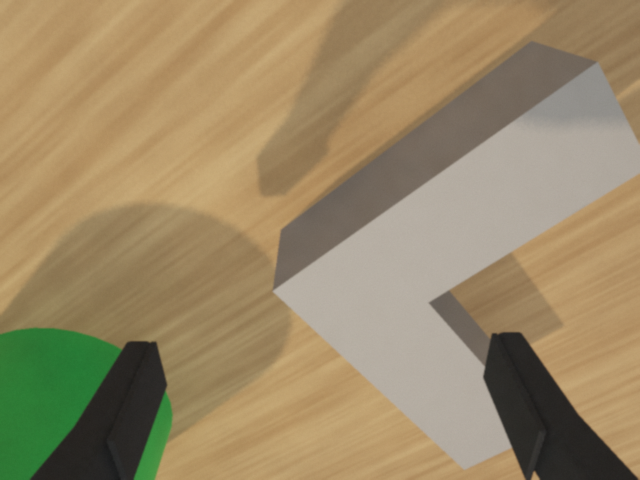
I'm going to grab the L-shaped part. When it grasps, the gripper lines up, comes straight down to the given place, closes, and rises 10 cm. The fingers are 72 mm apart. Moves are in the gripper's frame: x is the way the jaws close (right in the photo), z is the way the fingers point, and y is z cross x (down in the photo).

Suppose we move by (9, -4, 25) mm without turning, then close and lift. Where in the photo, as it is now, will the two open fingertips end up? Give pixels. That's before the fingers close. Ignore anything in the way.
(221, 282) and (495, 276)

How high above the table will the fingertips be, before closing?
25 mm

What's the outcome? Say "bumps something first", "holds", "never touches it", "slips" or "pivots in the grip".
holds
